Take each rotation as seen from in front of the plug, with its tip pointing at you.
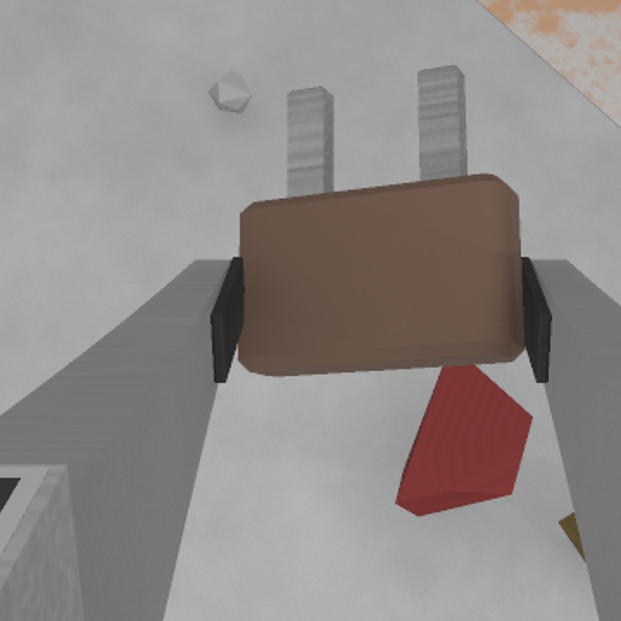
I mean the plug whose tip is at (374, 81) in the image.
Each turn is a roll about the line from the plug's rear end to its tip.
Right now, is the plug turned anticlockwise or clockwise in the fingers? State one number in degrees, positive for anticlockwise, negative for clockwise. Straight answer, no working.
-21
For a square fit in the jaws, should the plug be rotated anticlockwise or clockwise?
anticlockwise
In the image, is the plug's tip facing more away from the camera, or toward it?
away
